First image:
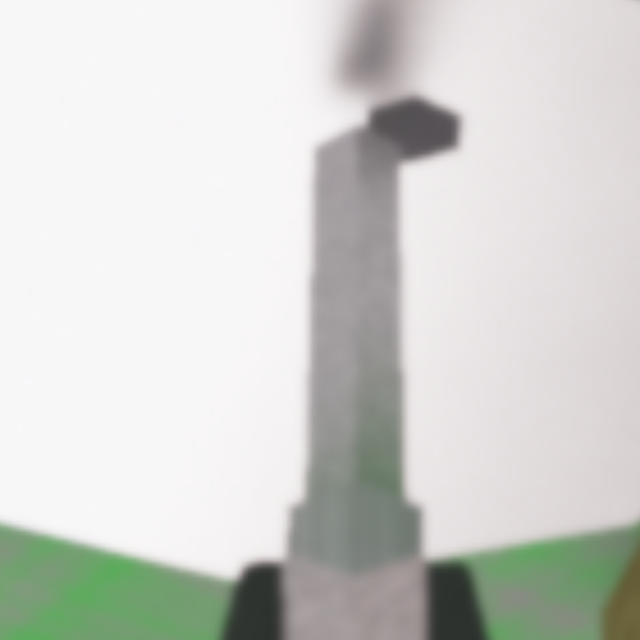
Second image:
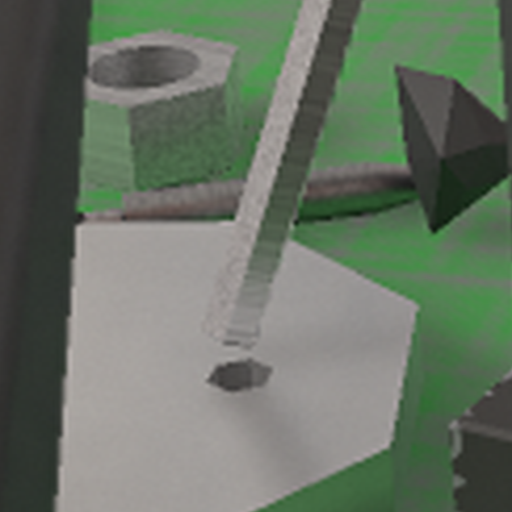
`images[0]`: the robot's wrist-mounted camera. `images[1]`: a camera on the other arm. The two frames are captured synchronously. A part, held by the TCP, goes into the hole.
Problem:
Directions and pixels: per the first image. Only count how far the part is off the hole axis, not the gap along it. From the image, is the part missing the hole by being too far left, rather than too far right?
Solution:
Yes
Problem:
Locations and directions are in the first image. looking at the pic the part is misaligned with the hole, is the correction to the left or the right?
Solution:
to the right
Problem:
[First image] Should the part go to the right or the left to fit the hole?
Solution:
It should go to the right.
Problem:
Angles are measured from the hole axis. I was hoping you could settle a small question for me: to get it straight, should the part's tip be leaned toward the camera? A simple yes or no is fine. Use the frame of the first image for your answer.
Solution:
Yes
